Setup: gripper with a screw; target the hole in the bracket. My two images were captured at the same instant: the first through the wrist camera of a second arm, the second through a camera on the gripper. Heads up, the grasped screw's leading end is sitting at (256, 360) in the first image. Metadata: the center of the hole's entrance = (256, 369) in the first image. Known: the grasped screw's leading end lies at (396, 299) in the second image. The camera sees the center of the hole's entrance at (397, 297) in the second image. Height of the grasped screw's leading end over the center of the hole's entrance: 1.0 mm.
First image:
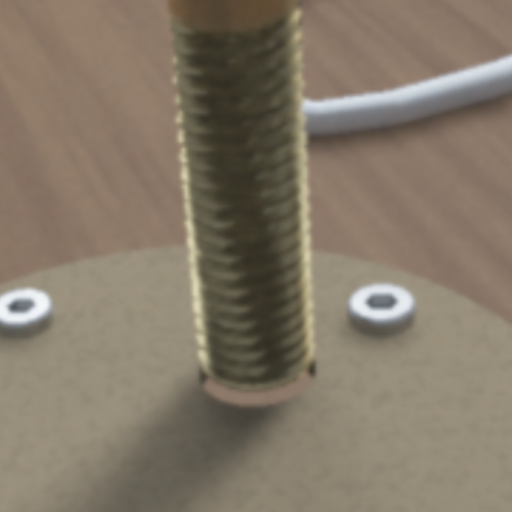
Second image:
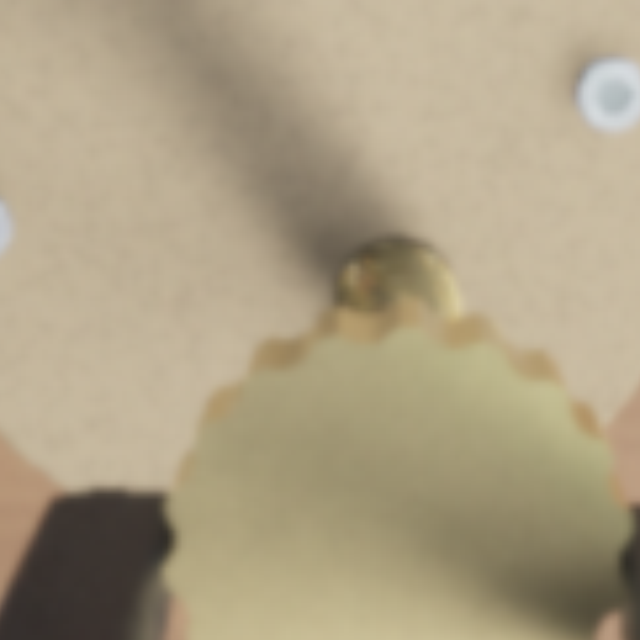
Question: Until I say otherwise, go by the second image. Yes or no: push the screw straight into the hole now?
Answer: Yes. It's lined up and straight, so slide it straight in.
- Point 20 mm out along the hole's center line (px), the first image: (244, 169)
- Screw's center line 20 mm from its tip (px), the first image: (243, 158)
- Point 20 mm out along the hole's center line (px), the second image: (397, 354)
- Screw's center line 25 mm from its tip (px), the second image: (397, 374)
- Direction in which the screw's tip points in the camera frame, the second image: [0.00, 0.04, 1.00]
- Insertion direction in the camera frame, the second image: [0.00, 0.04, 1.00]
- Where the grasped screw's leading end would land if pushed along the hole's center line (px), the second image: (396, 297)
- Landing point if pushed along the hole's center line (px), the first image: (257, 369)
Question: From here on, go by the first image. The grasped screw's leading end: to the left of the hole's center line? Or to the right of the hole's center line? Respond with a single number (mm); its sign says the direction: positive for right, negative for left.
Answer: 0.0
